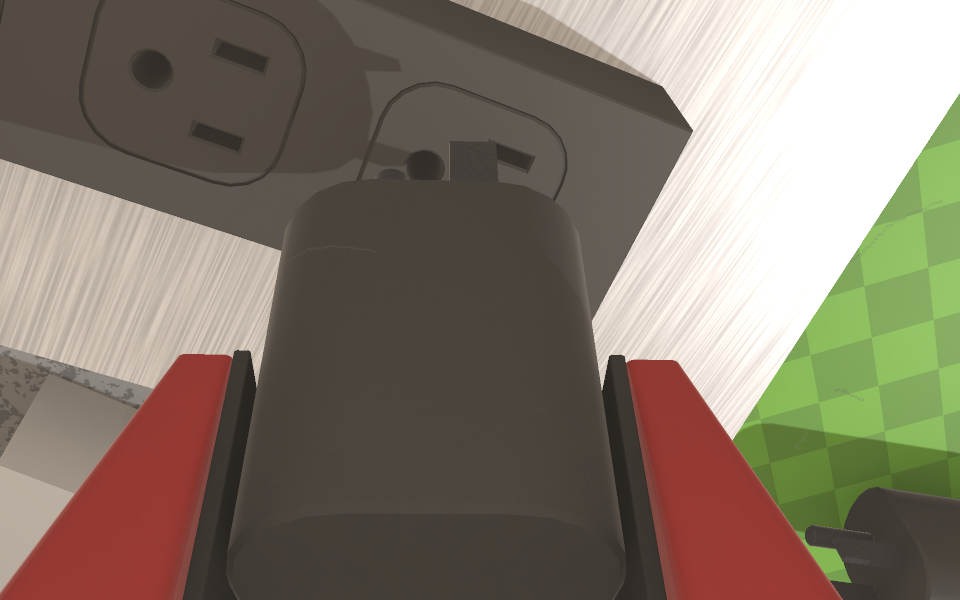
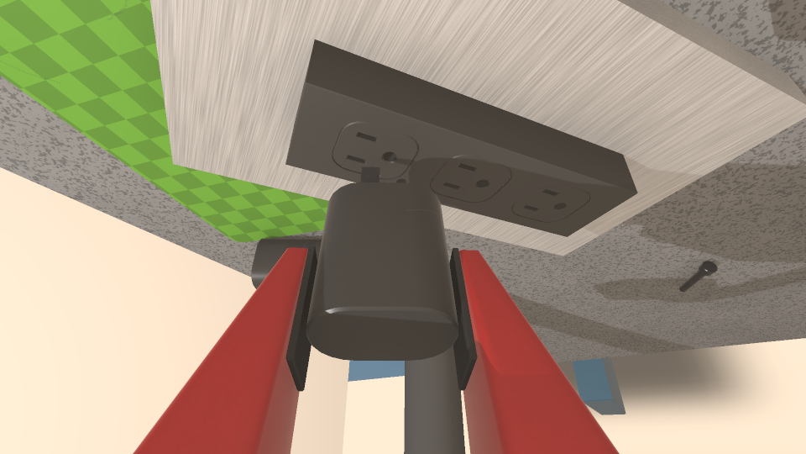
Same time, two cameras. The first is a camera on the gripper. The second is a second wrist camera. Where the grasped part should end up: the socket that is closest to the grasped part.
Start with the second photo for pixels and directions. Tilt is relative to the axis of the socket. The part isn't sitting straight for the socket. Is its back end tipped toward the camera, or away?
Toward
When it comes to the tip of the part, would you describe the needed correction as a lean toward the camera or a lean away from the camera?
Toward
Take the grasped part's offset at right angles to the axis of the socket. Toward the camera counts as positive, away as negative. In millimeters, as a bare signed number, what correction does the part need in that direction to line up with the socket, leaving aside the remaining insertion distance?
4
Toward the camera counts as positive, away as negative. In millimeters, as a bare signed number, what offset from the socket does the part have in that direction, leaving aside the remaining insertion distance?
-4
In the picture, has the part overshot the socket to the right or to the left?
It has overshot to the right.
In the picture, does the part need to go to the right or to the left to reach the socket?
It needs to go to the left.
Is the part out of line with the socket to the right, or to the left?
right
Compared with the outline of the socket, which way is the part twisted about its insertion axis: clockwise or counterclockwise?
It's twisted counterclockwise.
